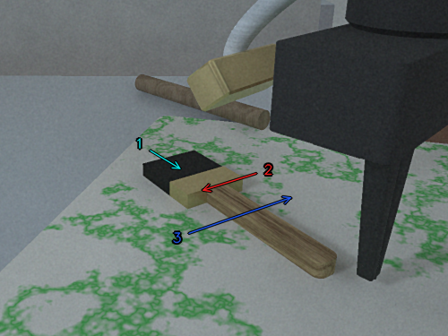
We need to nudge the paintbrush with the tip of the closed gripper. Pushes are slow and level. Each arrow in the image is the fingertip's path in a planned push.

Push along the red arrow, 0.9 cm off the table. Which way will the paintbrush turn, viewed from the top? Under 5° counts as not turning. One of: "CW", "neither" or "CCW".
CCW
